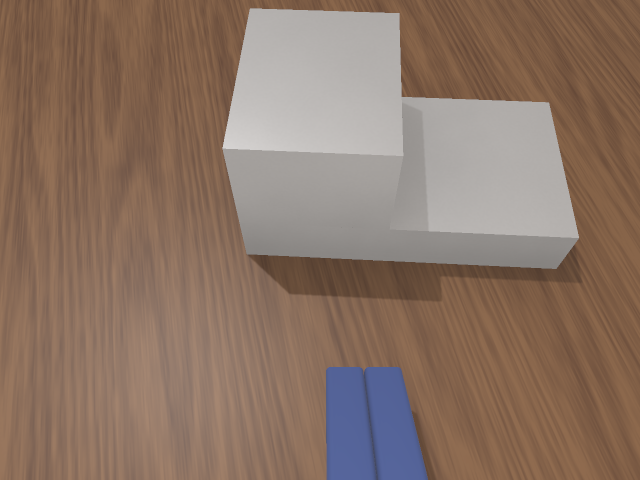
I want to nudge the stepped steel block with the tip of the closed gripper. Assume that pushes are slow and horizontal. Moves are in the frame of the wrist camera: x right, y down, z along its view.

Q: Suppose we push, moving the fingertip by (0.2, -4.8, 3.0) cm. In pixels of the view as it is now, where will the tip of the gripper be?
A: (363, 198)

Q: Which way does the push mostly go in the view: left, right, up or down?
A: up

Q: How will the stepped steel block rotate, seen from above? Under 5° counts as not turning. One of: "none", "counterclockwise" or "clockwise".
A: none
